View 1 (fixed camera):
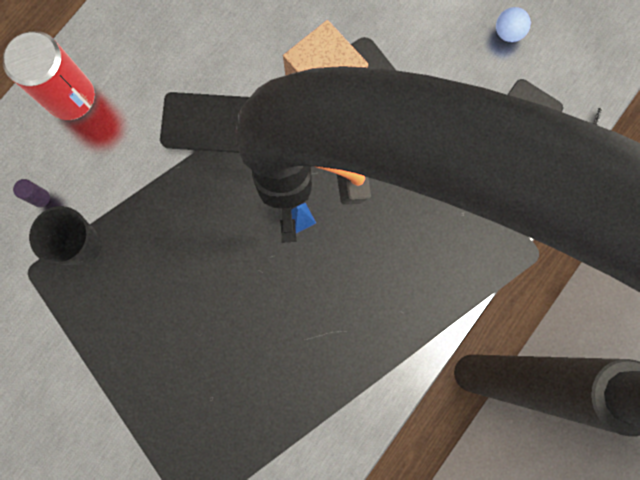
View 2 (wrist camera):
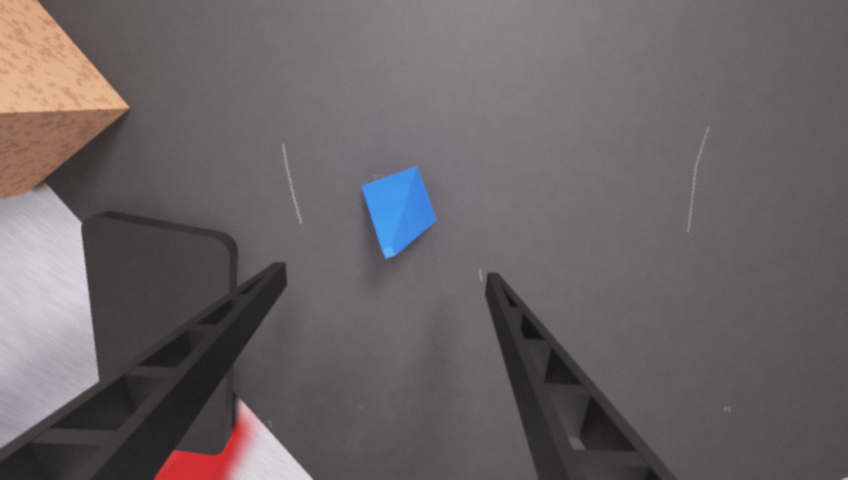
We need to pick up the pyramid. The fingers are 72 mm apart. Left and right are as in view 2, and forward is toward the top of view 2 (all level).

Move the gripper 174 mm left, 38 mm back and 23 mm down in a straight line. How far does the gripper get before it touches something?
All the way
